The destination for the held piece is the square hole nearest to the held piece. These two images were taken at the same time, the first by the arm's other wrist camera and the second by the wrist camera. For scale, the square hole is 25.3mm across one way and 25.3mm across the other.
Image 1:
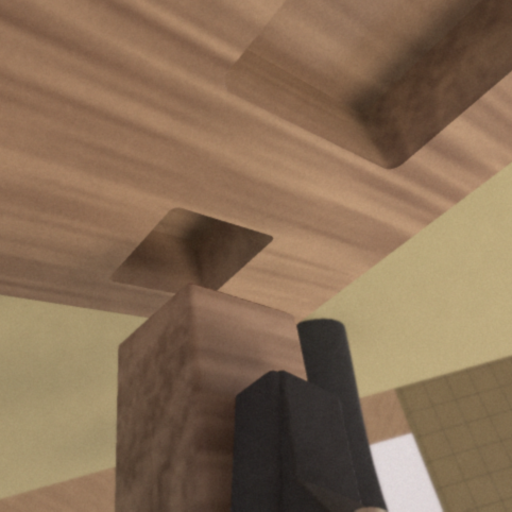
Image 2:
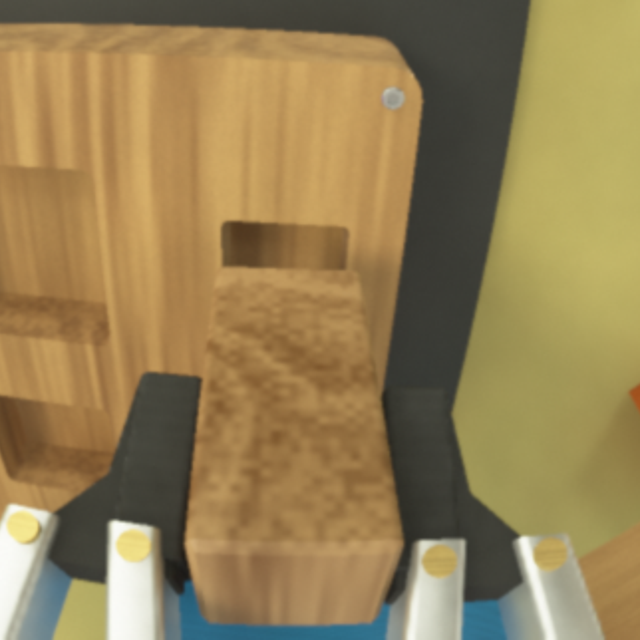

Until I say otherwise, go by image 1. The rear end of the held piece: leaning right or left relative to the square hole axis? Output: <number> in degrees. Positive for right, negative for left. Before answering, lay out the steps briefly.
Leading end at [206, 326]
30 mm back along its center line: [220, 493]
If it were straight, that would be at [239, 491]
The difference has a component of 19.0 px left
At about 6.35 px/mm, that's 19.0 / 6.35 = 3.0 mm
Its rear end leans asin(3.0 / 30) = 6° that way, so its leading end points right
=> -6

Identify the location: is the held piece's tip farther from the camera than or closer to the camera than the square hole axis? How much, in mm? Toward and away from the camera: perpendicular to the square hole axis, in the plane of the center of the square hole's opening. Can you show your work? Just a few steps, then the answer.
Image 1: leading end at [206, 326], square hole at [192, 258]
Image 2: leading end at [286, 319], square hole at [283, 278]
Let g be the gap along the axis, d the offset away from image 1's camera, and s the offset to the right in image 1
s ≈ -0.1 mm
In image 1 it looks 13.3 mm out along the axis: 0.83 g + 0.56 d = 13.3
In image 2 it looks 7.4 mm out along the axis: 0.53 g - 0.56 d - 0.63 s = 7.4
Solving: g = 15.2 mm, d = 1.3 mm
=> Farther, 1.3 mm

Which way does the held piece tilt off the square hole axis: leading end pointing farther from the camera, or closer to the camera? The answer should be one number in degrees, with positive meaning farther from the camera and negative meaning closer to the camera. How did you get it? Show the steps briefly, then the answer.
If it were straight, the held piece would be seen about 63° from end-on
It's seen about 61° from end-on
Its rear end leans 63 - 61 = 2° closer to the camera, so its leading end points farther from the camera
=> +2
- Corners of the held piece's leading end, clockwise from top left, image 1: [124, 340], [189, 282], [287, 312], [219, 362]
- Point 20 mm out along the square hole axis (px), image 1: [210, 346]
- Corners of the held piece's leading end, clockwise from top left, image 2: [223, 268], [353, 272], [342, 362], [226, 360]
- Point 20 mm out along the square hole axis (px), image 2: [279, 338]
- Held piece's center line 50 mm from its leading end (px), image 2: [291, 568]
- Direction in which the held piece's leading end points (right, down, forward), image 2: [-0.07, -0.47, 0.88]
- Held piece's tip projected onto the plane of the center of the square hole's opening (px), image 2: [288, 275]
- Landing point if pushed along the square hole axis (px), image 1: [192, 262]

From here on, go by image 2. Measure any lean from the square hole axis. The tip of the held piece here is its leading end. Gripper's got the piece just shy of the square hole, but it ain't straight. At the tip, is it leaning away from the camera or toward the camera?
Toward

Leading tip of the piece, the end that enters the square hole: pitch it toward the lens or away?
Away

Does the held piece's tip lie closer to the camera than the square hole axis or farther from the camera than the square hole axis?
Closer

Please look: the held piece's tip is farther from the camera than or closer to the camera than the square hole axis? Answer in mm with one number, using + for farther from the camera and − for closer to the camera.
-0.8
